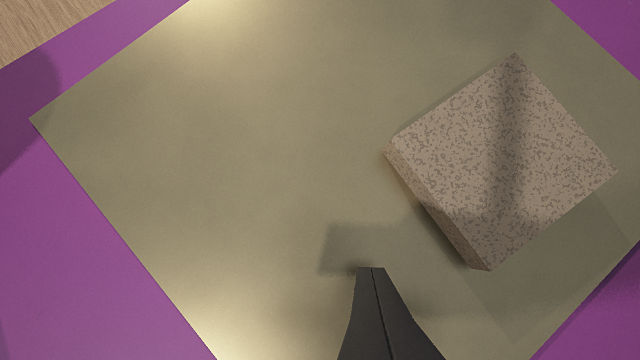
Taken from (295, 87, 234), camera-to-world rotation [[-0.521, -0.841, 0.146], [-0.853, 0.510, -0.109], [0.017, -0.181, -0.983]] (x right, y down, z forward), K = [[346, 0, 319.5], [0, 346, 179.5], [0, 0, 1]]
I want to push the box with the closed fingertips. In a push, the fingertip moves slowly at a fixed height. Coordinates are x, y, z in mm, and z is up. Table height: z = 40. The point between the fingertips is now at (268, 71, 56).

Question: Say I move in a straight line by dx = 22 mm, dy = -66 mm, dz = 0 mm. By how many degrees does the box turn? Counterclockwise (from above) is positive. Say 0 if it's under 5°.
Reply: -10
